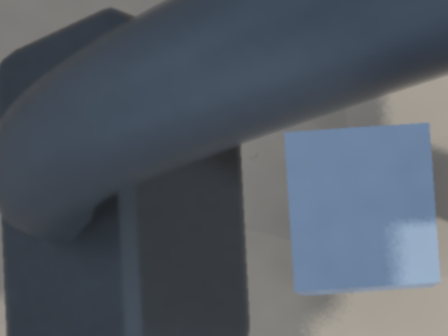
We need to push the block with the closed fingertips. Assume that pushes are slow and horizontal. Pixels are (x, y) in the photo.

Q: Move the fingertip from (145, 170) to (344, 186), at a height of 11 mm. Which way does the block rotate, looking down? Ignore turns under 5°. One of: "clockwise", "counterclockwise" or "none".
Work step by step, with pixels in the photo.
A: In the photo, it goes mostly right.
The center of mass is at (362, 214).
The push's line passes above the center of mass.
Pushing right, above the center of mass, turns it clockwise.
Answer: clockwise
